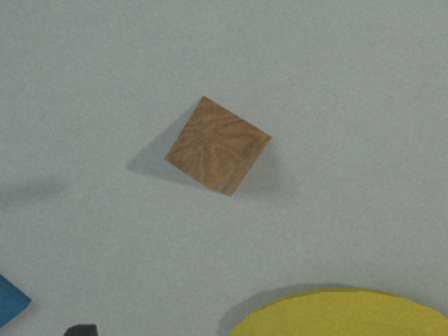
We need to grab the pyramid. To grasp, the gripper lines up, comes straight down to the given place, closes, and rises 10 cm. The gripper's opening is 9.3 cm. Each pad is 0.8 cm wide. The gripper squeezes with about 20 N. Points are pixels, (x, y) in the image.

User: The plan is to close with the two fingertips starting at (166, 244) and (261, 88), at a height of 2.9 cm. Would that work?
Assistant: Yes
